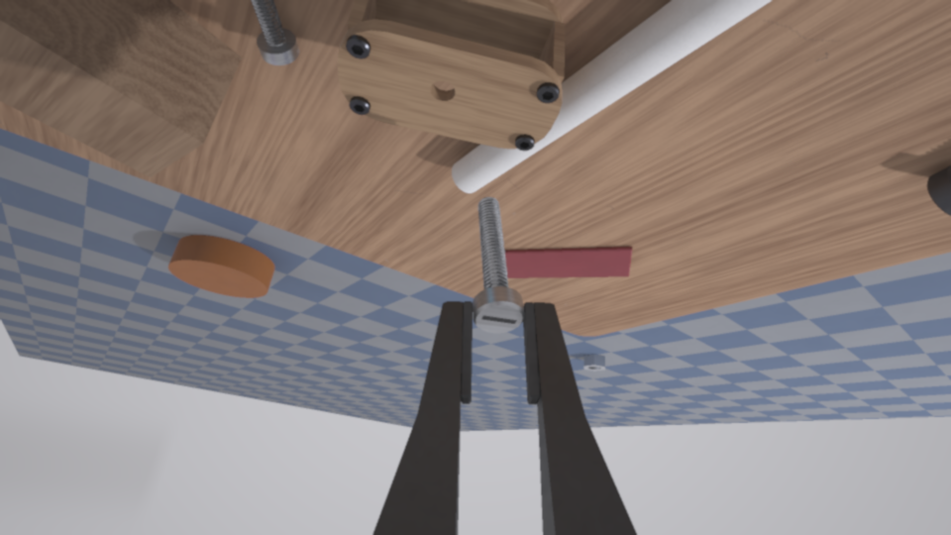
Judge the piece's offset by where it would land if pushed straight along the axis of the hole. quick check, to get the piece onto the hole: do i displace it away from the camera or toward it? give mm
toward the camera, 17.0 mm
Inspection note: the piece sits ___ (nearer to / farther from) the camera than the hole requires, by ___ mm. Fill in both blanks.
Farther from, 17.0 mm
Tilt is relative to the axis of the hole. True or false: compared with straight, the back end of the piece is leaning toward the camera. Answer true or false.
true
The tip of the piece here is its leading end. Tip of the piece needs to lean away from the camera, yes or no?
No
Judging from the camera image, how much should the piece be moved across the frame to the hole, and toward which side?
16.2 mm toward the left
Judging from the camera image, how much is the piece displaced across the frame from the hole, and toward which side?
16.2 mm toward the right
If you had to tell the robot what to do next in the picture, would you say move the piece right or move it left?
I'd say move it left.
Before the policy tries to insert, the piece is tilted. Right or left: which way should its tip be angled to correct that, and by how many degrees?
Right, 6 degrees
